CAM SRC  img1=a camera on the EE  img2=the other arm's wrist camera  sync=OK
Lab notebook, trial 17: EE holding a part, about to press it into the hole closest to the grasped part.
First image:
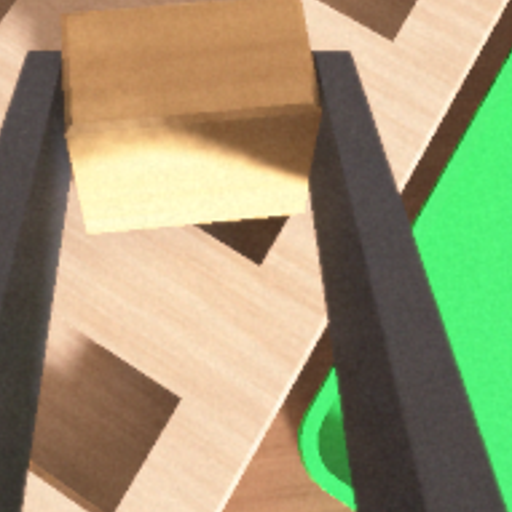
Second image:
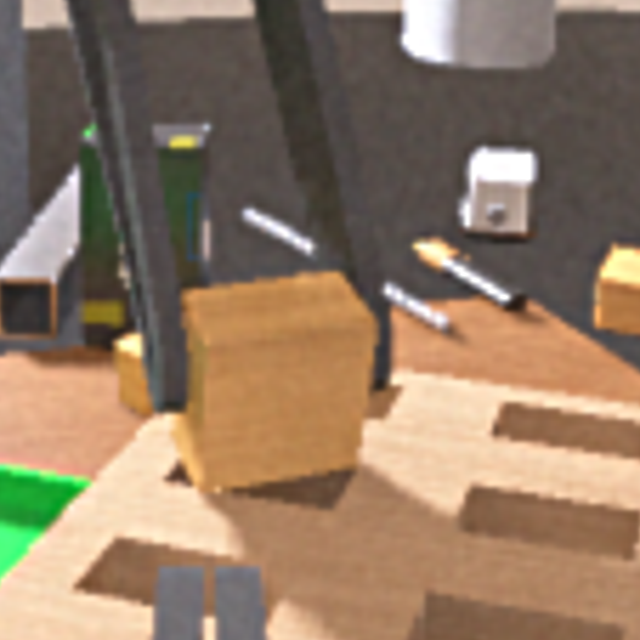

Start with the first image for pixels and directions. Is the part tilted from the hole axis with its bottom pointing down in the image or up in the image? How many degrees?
down, 13°
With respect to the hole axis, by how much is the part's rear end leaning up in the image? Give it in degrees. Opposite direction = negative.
13
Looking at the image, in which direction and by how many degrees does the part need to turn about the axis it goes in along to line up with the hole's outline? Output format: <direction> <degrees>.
clockwise 38
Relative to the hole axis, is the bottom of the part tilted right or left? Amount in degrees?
left, 1°
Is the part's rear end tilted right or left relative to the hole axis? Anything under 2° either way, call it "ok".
ok
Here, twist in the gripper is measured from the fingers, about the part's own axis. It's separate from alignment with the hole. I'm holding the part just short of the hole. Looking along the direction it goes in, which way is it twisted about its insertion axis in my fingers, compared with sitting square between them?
Counterclockwise
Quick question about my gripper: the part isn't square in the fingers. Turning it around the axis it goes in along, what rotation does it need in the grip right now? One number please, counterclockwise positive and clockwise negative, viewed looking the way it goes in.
-6°
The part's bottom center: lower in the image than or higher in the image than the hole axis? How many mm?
lower, 3.2 mm
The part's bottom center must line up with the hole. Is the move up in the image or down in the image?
up
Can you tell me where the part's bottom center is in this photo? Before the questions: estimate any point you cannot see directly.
(190, 170)
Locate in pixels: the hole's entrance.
(198, 153)
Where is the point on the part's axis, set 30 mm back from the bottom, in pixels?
(187, 76)
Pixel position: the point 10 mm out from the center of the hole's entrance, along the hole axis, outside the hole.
(197, 138)
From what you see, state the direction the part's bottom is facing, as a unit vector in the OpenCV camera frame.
[0.01, 0.56, 0.83]
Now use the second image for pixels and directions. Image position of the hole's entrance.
(261, 473)
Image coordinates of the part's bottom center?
(263, 455)
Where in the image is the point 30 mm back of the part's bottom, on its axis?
(274, 326)
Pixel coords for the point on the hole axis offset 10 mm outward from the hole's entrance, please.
(262, 426)
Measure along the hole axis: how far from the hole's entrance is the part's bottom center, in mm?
2.3 mm
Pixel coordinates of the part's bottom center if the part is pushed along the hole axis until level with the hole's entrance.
(263, 465)
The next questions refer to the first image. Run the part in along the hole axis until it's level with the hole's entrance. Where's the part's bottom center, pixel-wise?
(190, 173)
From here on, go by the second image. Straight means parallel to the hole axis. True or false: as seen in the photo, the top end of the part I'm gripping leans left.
False
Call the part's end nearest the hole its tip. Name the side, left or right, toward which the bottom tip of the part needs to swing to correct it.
right
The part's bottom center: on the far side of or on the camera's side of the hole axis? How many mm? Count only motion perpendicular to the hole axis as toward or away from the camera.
far side, 3.4 mm
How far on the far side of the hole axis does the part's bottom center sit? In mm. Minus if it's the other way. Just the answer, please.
3.4
